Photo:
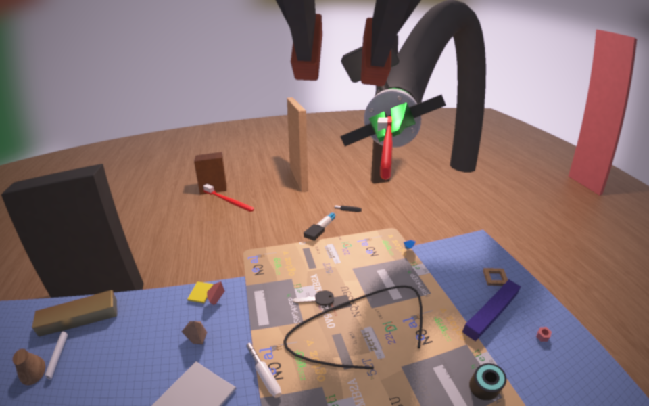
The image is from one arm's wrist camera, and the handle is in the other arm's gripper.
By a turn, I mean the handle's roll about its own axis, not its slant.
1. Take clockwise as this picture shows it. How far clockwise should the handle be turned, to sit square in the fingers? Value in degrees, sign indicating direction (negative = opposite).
-23.9
